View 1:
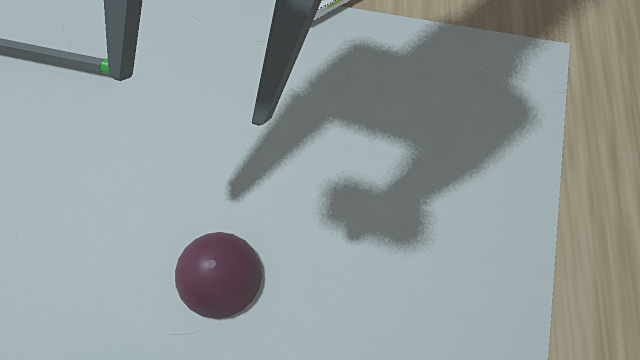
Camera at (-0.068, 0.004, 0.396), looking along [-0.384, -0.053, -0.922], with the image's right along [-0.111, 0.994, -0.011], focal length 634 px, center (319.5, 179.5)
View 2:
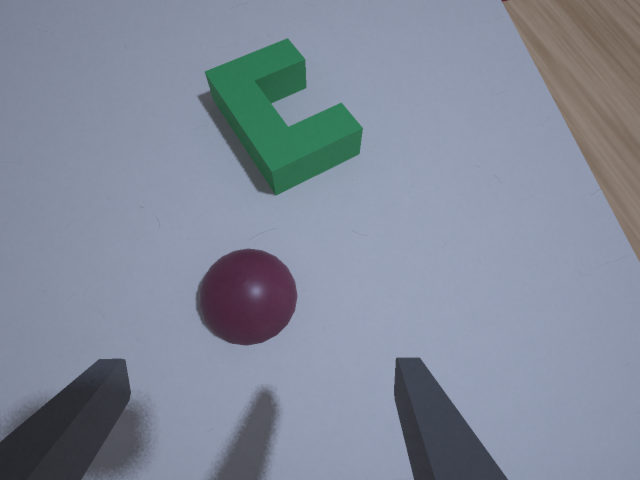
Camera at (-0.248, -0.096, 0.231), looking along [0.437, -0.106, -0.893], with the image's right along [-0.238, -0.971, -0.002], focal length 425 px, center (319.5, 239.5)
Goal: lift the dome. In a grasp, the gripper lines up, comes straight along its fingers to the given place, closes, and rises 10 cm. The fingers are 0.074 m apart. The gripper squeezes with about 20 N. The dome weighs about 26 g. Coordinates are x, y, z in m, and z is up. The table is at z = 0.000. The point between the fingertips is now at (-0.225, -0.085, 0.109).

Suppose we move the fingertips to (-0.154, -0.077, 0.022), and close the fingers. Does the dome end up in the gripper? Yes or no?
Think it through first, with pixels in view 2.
Open fingertips: (173, 272) and (312, 271)
Their height above the table: 0.022 m
Way in: clear.
The fingers overlap it by 0.013 m from their tips.
They meet a corner or a slope.
That's too steep for friction to hold.
Answer: No

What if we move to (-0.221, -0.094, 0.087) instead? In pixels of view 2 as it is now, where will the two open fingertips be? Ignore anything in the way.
(183, 368) and (408, 367)

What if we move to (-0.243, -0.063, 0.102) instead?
(58, 469) and (333, 468)

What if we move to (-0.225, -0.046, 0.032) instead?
(109, 427) and (281, 426)
